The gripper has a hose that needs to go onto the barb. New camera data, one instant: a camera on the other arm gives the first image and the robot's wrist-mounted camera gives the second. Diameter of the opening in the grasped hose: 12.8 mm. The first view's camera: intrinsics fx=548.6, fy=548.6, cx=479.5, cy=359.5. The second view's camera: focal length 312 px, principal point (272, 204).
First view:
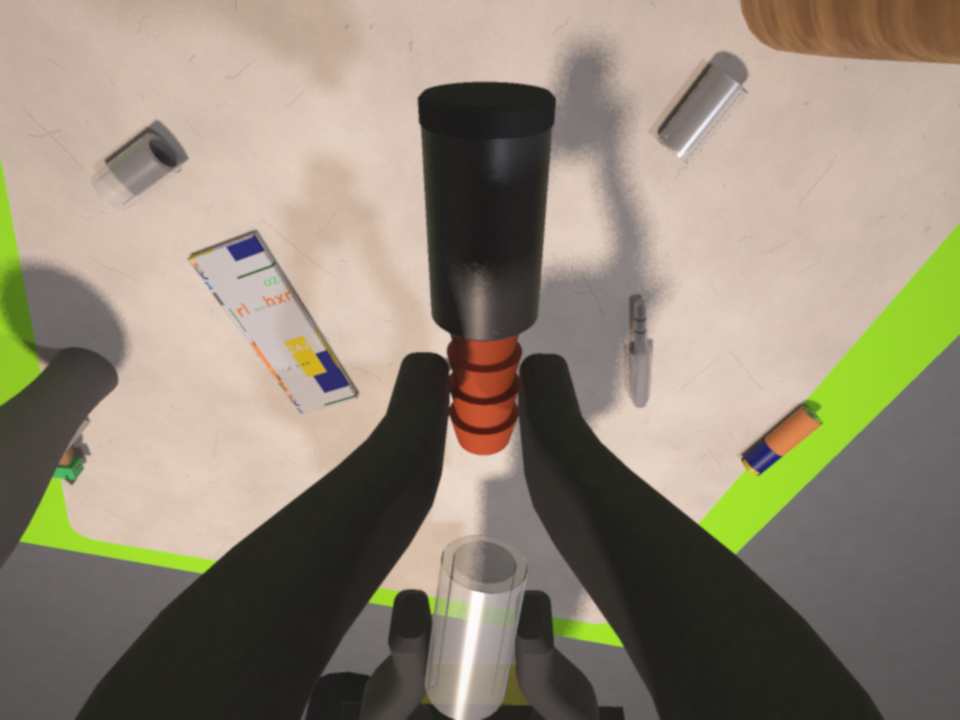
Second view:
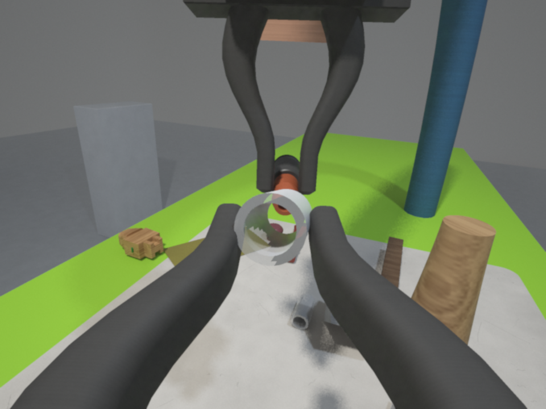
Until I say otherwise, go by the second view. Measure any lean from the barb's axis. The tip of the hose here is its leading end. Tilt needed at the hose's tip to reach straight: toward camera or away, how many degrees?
Toward, 18°

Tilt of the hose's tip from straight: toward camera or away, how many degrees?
Away, 18°

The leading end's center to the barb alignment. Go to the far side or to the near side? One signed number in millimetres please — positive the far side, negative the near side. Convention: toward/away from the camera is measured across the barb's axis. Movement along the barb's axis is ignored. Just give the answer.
8

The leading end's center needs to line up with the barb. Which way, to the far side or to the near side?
far side

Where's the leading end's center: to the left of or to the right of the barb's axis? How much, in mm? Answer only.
right, 1 mm

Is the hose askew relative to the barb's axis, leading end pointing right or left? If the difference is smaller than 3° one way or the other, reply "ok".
right

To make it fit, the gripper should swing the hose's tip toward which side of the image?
Left
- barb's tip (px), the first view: (483, 436)
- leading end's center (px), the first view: (484, 561)
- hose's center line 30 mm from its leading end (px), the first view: (466, 676)
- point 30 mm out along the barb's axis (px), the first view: (482, 538)
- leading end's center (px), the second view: (286, 214)
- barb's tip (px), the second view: (285, 205)
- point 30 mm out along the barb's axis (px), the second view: (283, 239)
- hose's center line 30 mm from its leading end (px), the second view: (271, 228)
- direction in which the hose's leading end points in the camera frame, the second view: [0.16, -0.08, 0.98]
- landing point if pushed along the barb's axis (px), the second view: (287, 188)
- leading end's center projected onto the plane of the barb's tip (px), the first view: (486, 467)

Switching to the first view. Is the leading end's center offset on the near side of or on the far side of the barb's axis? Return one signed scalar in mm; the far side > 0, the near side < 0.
-8

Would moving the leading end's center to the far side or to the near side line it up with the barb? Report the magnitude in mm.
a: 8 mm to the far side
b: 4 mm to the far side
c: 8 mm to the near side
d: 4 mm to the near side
a
